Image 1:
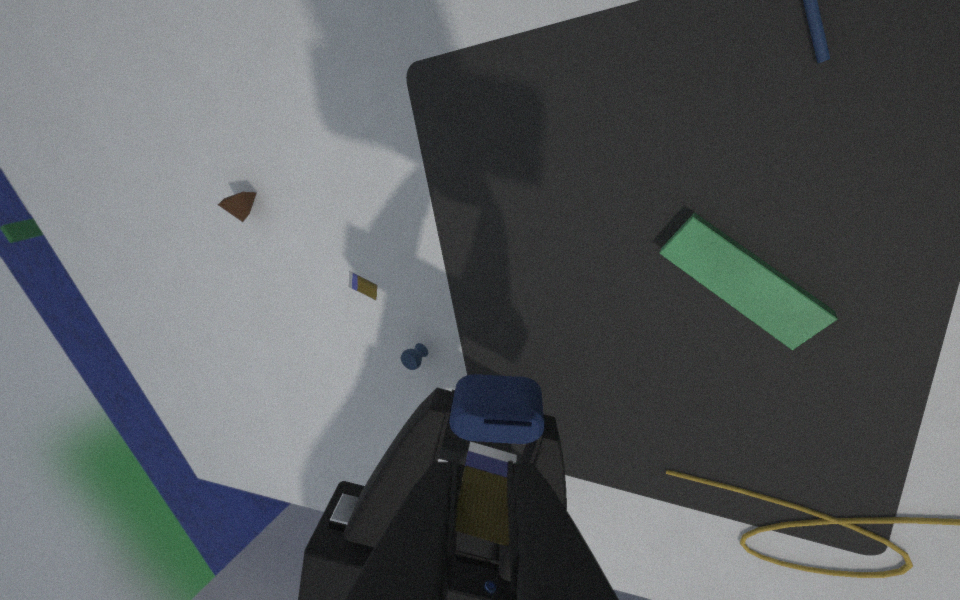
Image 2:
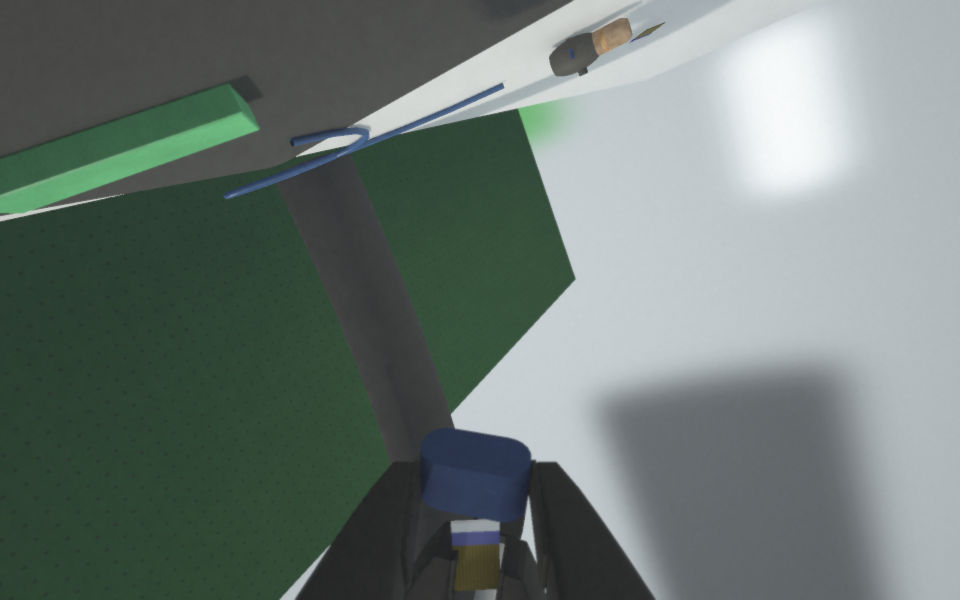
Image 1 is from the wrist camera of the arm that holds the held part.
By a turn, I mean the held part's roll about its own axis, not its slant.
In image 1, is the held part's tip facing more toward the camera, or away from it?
Away
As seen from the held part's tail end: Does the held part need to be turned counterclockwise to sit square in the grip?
Yes
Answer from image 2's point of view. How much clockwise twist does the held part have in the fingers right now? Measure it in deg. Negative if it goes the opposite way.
-14
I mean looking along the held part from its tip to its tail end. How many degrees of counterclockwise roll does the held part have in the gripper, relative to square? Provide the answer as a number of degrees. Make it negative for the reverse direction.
14
